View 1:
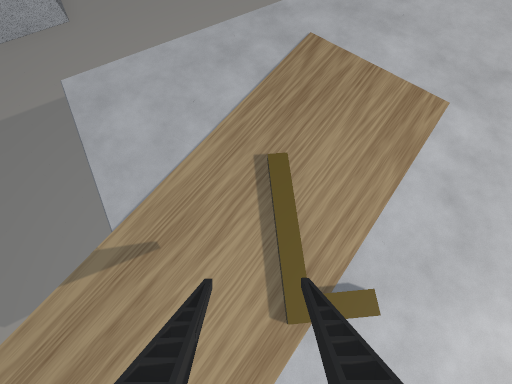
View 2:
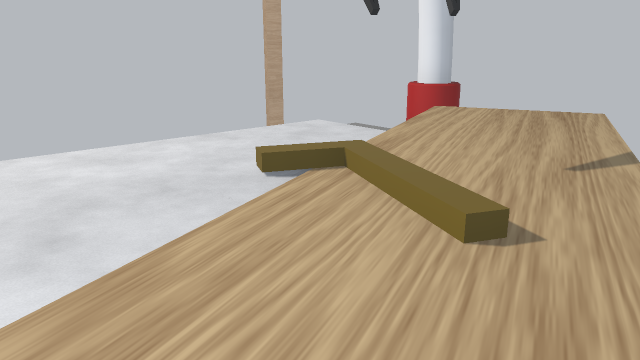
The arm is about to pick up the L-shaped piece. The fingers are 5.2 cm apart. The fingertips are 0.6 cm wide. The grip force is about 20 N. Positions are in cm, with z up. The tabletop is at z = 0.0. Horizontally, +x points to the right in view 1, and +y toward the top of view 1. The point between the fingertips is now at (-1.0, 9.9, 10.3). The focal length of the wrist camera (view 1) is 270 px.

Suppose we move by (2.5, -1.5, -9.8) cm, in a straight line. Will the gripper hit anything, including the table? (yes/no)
yes
